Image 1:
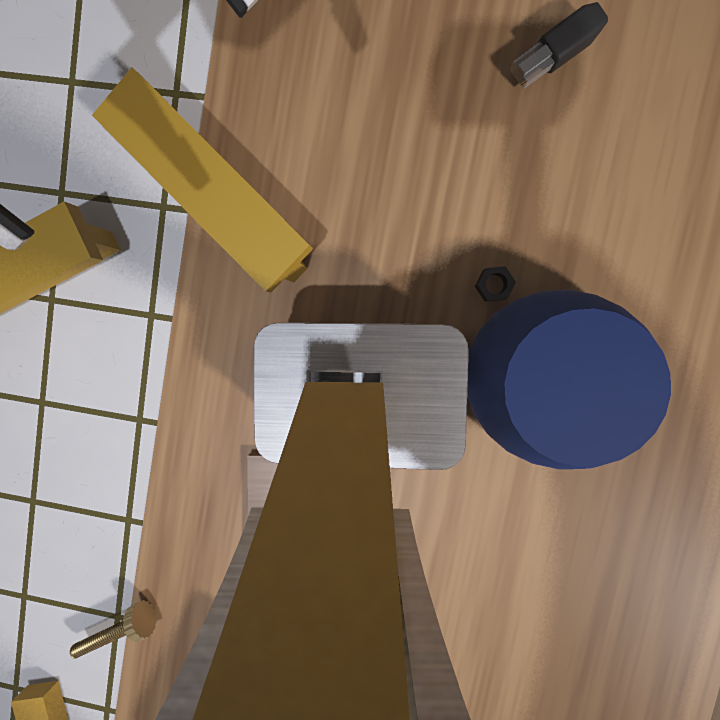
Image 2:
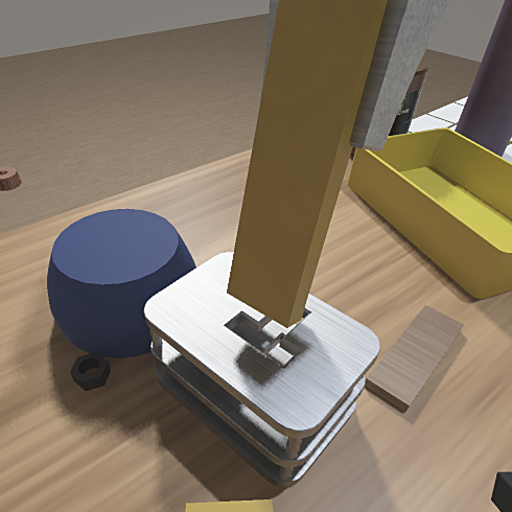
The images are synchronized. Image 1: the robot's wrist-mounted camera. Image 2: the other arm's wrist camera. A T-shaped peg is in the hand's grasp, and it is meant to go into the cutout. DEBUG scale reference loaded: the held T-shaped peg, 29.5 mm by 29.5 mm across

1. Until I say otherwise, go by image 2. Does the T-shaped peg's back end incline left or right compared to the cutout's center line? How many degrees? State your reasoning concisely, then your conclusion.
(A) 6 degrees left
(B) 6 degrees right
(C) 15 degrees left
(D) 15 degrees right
Tip at (277, 298)
50 mm back along its center line: (310, 172)
If it were straight, that would be at (293, 184)
The difference has a component of 15.2 px right
At about 3.1 px/mm, that's 15.2 / 3.1 = 4.9 mm
Its back end leans asin(4.9 / 50) = 6° that way, so its tip points left
Answer: B
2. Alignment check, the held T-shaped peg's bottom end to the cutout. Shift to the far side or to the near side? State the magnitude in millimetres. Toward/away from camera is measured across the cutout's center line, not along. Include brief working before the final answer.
Image 2: tip at (277, 298), cutout at (277, 324)
Image 1: tip at (344, 416), cutout at (343, 408)
Let g be the gap along the axis, d the offset away from image 2's camera, and s the offset to the right in image 2
s ≈ -1.2 mm
In image 2 it looks 10.2 mm out along the axis: 0.67 g + 0.74 d = 10.2
In image 1 it looks 2.0 mm across the axis (right is positive): 0.88 d - 0.47 s = 2.0
Solving: g = 13.4 mm, d = 1.6 mm
Answer: 1.6 mm to the near side
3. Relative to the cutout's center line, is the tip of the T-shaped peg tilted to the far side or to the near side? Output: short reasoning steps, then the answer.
If it were straight, the T-shaped peg would be seen about 46° from end-on
It's seen about 62° from end-on
Its back end leans 62 - 46 = 16° to the far side, so its tip points to the near side
Answer: near side
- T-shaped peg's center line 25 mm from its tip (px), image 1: (340, 452)
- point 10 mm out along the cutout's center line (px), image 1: (341, 413)
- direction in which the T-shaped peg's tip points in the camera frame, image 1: [0.03, -0.34, 0.94]
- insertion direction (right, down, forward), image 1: [0.09, -0.07, 0.99]
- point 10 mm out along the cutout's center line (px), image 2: (279, 307)
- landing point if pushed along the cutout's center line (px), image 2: (274, 321)
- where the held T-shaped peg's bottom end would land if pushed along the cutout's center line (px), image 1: (348, 410)
